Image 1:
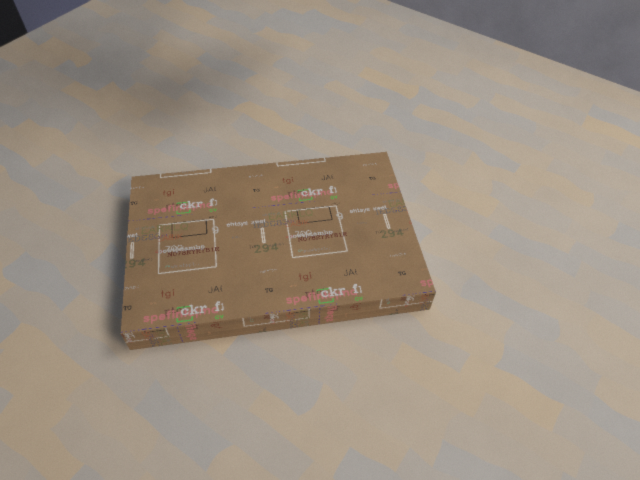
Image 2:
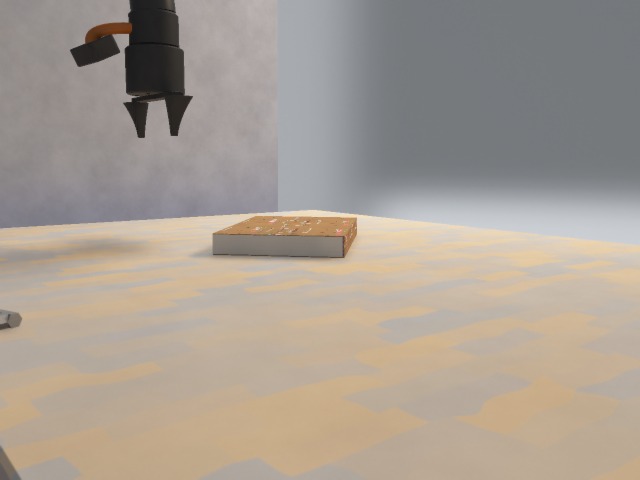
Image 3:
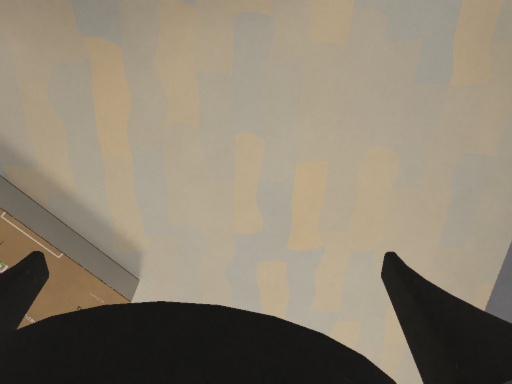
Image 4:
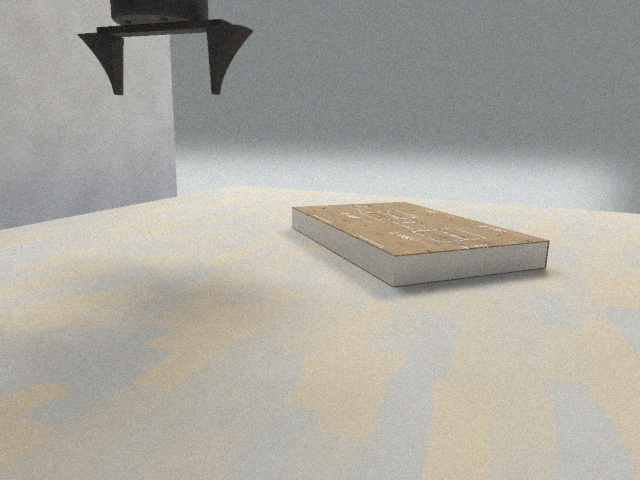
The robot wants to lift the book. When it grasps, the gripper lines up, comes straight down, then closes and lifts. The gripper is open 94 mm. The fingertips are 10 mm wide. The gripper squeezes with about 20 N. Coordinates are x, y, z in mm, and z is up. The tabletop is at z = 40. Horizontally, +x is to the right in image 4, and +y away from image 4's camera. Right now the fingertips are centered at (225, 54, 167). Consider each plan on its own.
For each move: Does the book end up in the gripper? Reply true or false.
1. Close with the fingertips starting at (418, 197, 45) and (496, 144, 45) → false
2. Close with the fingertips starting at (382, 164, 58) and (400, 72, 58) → false
